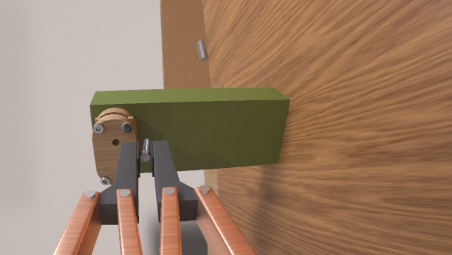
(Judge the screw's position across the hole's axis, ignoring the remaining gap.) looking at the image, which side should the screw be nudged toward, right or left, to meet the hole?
left

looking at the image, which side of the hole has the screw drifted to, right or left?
right

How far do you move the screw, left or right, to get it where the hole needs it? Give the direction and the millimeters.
19.5 mm left

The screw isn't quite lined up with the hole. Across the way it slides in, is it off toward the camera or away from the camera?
toward

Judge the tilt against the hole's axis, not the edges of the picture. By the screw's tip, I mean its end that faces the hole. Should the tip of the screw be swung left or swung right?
It should be swung left.

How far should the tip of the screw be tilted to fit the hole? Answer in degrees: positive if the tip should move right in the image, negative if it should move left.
-5°
